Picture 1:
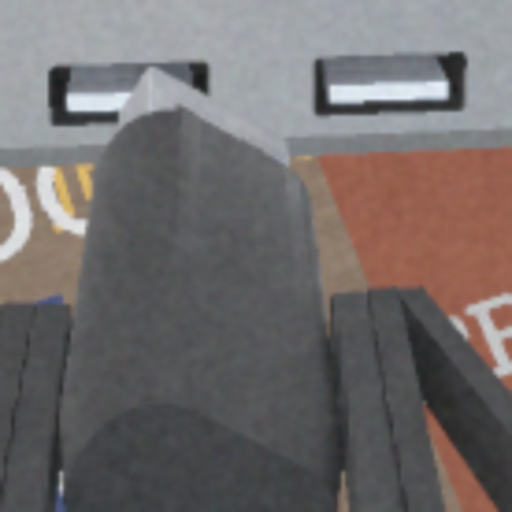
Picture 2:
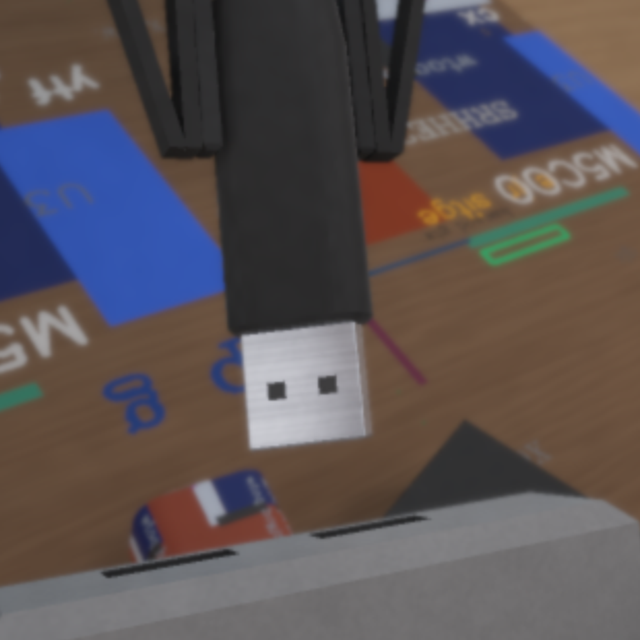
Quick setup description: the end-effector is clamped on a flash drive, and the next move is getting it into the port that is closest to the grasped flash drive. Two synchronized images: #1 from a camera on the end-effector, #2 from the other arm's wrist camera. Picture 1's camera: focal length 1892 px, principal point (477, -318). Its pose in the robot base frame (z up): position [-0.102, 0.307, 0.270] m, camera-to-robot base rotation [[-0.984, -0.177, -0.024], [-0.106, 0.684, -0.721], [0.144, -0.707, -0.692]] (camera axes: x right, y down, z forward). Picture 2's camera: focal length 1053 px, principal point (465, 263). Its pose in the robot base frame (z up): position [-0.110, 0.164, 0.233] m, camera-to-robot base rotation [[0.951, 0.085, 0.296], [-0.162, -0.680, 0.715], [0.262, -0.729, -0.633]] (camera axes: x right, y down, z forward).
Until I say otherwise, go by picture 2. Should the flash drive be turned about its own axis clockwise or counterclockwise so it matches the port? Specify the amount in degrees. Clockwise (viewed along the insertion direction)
Counterclockwise, 32°

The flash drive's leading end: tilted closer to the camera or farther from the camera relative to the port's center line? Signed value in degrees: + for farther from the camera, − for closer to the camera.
-4

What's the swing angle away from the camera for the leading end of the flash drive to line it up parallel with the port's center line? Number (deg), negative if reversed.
4

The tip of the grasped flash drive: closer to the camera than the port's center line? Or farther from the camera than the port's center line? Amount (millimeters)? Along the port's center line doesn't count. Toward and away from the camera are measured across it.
Closer, 2.1 mm

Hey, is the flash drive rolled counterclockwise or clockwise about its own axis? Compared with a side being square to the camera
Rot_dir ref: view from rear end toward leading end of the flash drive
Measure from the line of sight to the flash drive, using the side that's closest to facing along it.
Clockwise

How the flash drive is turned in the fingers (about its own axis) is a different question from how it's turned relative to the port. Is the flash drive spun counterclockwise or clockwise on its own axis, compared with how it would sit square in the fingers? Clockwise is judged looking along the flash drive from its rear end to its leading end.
Clockwise
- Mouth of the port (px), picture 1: (129, 93)
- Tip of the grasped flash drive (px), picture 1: (203, 126)
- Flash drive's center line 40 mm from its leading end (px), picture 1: (202, 419)
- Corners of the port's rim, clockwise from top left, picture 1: (48, 66), (209, 60), (209, 120), (49, 126)
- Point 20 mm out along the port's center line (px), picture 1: (125, 186)
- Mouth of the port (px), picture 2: (370, 526)
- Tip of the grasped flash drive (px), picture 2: (312, 444)
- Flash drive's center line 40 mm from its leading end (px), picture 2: (279, 74)
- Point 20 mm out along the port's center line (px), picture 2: (351, 336)
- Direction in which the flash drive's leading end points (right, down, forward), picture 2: [0.11, 0.98, -0.16]
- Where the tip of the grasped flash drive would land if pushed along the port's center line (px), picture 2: (320, 535)
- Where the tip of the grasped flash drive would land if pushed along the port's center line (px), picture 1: (200, 87)
